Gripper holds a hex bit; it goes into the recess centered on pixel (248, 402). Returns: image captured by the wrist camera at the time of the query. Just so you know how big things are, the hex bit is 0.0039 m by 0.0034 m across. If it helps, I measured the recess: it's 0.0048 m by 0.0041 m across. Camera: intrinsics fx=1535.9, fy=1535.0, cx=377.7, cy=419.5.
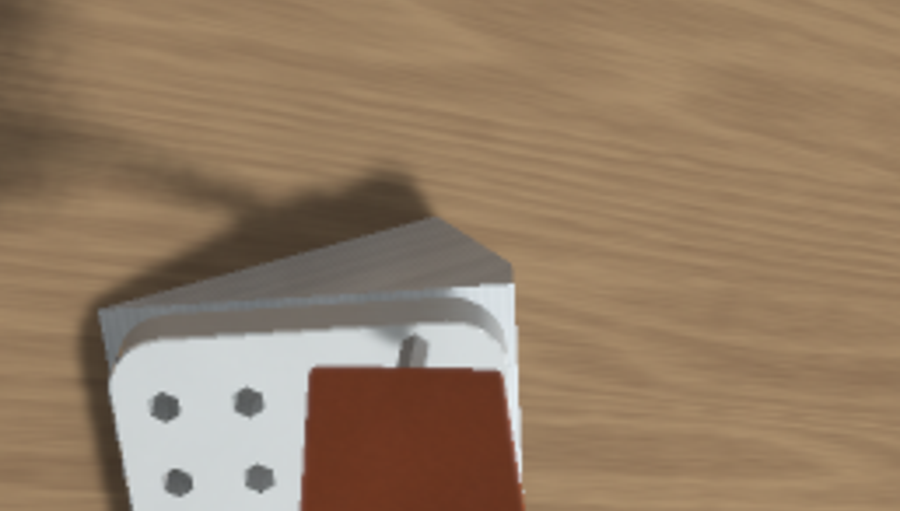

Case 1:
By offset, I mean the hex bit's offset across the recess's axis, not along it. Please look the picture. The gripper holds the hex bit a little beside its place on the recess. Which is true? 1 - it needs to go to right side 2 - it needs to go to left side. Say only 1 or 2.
2
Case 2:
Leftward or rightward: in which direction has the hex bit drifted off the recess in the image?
Rightward
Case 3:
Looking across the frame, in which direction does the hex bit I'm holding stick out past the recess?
To the right.
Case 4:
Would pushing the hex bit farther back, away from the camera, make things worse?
No
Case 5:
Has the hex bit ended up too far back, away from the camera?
No
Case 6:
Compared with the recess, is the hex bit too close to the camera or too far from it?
Too close
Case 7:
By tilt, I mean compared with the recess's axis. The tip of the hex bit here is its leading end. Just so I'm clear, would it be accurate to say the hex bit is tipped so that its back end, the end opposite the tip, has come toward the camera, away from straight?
Yes
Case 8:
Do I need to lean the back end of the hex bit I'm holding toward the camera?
No.
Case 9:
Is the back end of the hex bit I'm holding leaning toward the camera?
Yes.
